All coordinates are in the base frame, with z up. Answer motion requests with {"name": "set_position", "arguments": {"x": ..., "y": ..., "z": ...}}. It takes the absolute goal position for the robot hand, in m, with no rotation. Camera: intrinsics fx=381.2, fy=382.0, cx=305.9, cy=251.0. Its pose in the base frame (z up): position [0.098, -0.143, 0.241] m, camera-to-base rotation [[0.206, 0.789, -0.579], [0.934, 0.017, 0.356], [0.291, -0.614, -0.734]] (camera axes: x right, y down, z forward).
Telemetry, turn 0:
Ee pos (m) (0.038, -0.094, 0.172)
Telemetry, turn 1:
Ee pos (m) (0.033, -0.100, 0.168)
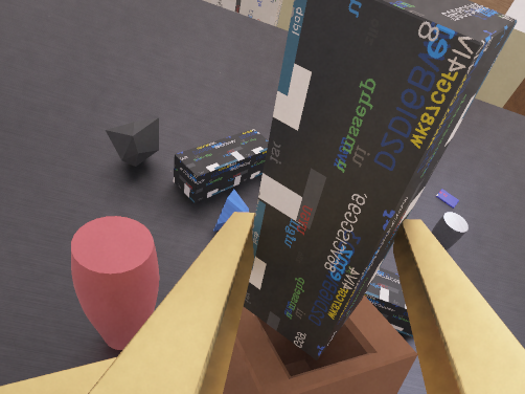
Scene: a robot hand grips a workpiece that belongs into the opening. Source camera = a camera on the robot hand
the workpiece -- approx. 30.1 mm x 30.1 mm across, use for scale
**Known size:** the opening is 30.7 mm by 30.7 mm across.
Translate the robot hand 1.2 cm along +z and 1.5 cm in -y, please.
{"name": "set_position", "arguments": {"x": 0.033, "y": -0.115, "z": 0.180}}

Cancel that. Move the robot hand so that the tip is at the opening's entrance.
{"name": "set_position", "arguments": {"x": 0.037, "y": -0.095, "z": 0.157}}
